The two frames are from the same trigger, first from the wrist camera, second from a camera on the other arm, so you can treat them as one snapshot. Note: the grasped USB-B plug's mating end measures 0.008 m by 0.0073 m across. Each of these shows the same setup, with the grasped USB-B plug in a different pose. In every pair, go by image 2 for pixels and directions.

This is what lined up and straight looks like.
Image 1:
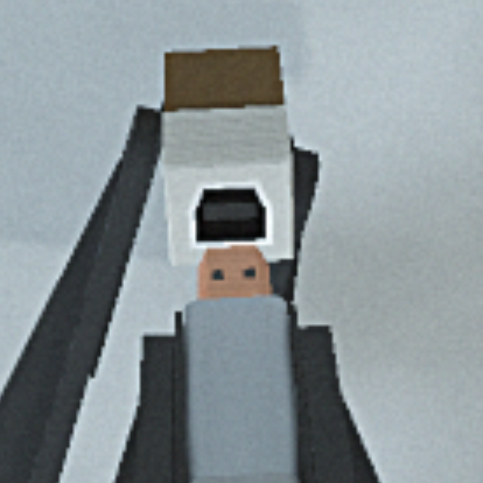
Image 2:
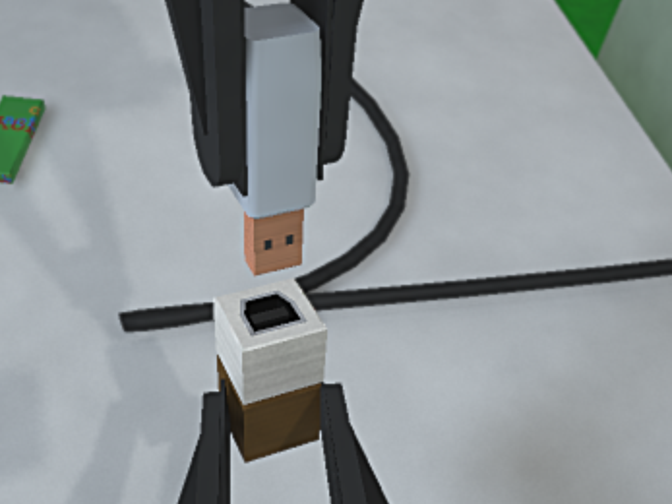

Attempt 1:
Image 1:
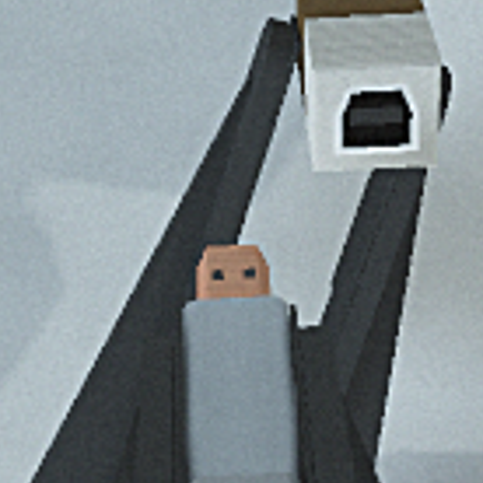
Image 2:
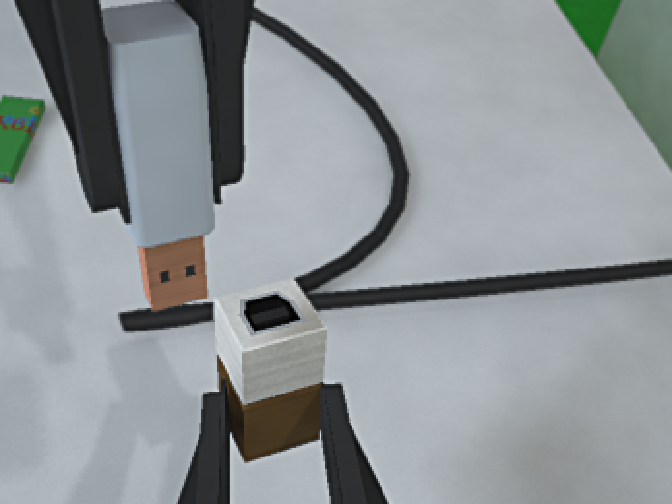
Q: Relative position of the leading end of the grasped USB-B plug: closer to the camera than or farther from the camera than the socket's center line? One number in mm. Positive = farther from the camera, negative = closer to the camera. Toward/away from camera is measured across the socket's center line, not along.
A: -13.8

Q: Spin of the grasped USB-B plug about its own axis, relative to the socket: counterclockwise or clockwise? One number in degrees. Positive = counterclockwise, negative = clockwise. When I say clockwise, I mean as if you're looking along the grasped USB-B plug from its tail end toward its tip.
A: 0

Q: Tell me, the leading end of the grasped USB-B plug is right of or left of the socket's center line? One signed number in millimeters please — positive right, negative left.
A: -14.6
